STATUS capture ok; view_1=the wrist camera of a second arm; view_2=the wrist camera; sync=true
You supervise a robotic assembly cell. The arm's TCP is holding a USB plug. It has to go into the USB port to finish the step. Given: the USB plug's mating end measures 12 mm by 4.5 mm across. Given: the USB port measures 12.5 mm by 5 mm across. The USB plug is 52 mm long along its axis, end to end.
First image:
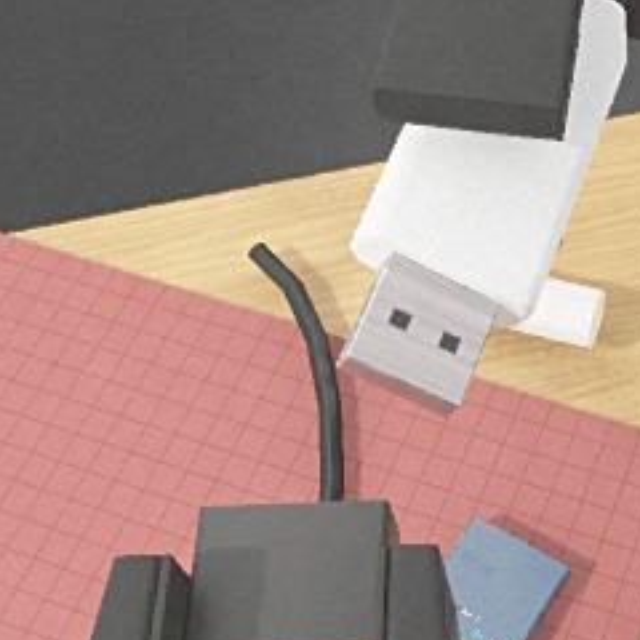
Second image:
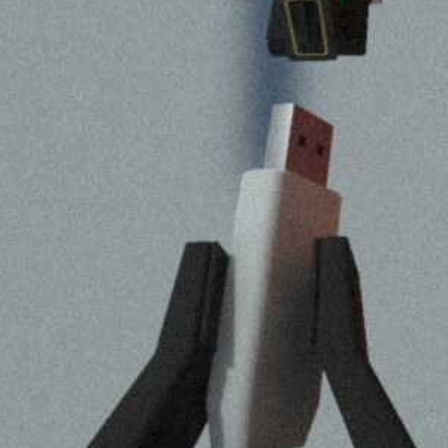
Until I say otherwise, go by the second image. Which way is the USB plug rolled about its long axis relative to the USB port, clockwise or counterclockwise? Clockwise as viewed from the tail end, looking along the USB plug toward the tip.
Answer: counterclockwise
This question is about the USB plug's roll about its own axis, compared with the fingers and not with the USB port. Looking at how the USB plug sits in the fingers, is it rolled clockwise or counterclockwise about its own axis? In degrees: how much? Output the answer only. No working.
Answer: 24.9° counterclockwise
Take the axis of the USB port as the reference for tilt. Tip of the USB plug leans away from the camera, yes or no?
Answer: No
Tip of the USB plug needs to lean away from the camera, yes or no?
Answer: Yes
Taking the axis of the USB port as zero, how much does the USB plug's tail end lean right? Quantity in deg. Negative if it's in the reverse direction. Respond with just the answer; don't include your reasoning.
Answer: -0.6
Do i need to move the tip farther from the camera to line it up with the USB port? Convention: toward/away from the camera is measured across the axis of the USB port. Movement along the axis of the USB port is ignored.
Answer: no
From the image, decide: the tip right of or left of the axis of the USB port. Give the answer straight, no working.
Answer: right
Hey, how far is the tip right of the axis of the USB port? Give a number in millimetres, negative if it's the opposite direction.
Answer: 1.3
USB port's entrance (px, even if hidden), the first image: (303, 522)
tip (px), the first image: (397, 388)
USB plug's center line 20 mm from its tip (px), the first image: (467, 218)
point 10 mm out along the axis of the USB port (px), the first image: (311, 423)
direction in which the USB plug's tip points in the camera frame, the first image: [-0.29, 0.86, -0.41]
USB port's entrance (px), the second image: (307, 27)
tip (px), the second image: (304, 115)
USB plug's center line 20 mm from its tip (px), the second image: (288, 231)
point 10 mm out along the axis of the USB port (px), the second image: (301, 69)
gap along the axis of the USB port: 13.2 mm
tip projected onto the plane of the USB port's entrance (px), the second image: (310, 59)
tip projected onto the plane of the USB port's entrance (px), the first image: (391, 517)
